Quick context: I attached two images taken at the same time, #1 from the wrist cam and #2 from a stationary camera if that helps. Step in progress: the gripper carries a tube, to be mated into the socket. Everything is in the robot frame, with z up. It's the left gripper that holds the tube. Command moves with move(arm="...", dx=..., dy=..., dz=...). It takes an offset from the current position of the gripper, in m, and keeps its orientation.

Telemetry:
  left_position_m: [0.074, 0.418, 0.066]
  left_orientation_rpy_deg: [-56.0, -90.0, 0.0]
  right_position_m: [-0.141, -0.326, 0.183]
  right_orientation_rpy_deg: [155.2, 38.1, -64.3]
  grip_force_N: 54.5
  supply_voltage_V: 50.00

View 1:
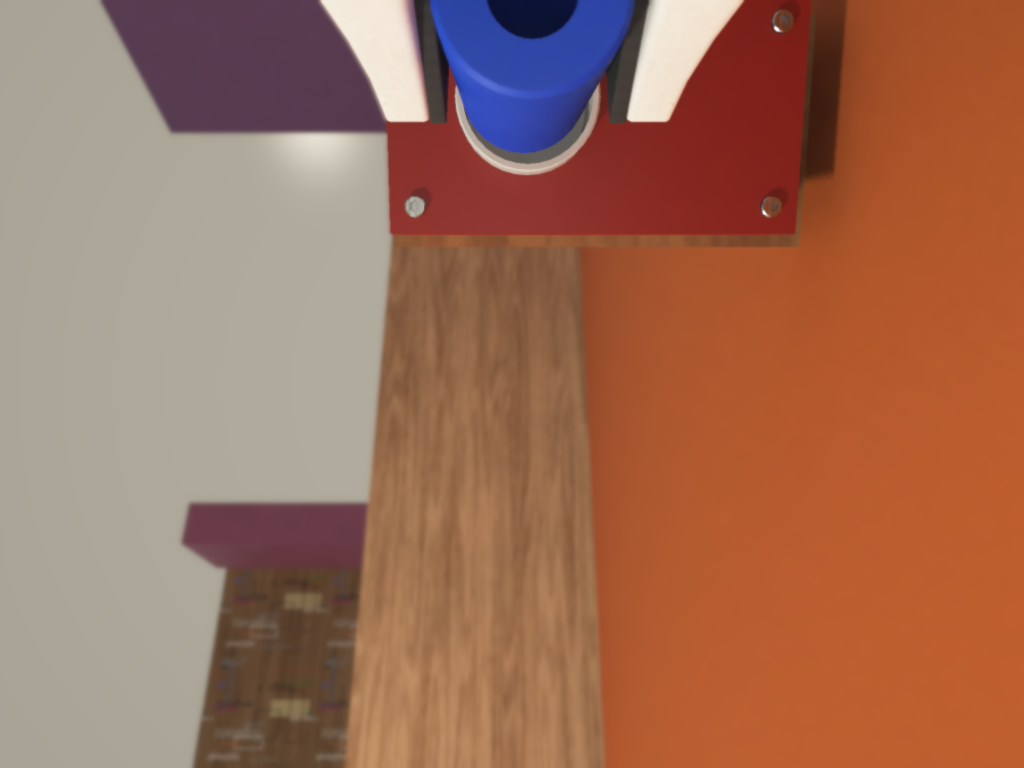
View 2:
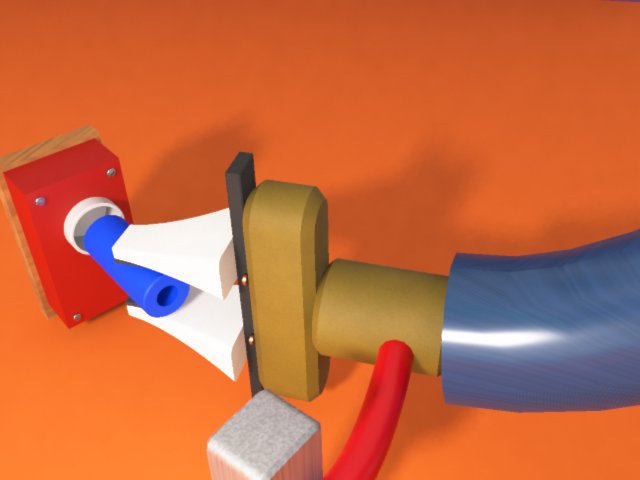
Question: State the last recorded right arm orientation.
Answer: [155.2, 38.1, -64.3]
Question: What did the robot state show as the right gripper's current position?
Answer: [-0.141, -0.326, 0.183]
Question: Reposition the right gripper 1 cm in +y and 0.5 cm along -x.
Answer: move(arm="right", dx=-0.005, dy=0.010, dz=0.000)
